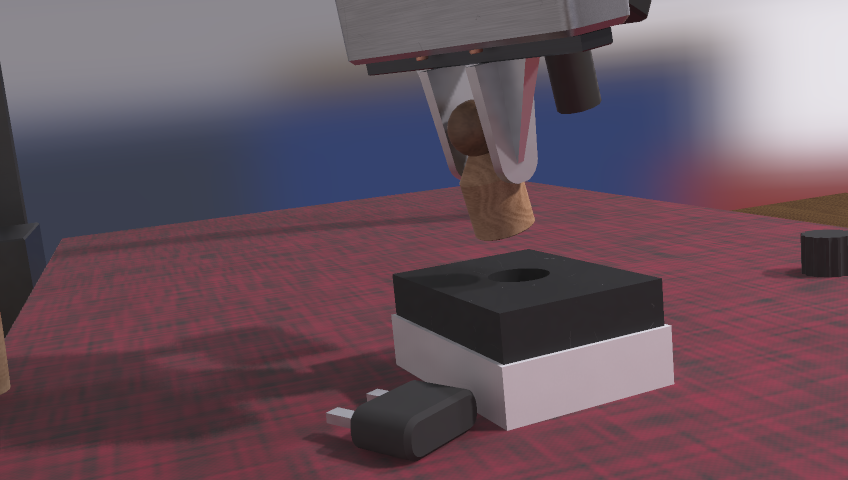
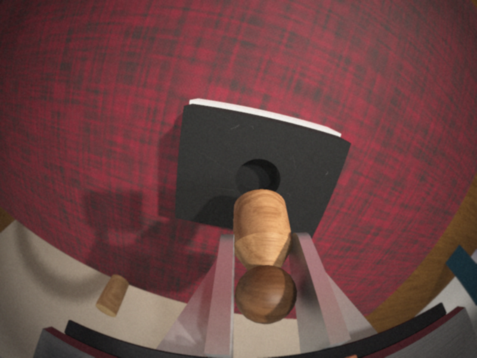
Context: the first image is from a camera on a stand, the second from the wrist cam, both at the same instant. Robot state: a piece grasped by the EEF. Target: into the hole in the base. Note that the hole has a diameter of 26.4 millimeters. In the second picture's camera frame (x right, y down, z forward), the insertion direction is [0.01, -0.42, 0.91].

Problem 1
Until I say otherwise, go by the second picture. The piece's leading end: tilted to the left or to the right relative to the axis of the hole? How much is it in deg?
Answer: right, 2.1°
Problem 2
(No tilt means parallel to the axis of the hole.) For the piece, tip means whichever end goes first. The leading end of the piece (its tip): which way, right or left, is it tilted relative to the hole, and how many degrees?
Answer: Right, 2.1°
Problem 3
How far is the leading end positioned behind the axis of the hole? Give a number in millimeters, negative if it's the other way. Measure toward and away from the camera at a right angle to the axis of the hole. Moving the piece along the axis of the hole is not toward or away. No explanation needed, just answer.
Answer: 5.1
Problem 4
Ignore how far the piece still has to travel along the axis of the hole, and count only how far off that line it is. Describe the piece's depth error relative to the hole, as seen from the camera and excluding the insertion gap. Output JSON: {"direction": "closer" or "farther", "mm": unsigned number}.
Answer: {"direction": "farther", "mm": 5.1}
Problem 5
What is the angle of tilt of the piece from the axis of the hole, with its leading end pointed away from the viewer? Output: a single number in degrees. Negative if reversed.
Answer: -14.9
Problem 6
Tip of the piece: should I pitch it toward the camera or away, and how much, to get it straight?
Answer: Away, 14.9°
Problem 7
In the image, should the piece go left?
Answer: No
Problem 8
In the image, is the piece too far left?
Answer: Yes
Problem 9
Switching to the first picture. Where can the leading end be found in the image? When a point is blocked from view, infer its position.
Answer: (505, 228)
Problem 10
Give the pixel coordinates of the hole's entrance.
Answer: (518, 275)
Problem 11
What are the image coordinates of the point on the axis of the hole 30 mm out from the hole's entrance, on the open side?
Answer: (513, 204)
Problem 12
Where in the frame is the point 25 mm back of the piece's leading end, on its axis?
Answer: (488, 172)
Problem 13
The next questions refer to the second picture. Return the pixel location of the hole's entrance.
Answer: (258, 180)
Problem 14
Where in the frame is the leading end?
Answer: (259, 207)
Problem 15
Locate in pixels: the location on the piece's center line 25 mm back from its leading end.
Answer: (263, 251)
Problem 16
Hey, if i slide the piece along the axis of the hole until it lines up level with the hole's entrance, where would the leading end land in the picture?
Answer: (257, 188)
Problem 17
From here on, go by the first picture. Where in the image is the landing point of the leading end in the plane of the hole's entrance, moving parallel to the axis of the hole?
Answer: (509, 277)
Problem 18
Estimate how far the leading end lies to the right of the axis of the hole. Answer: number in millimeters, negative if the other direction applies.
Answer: -4.1
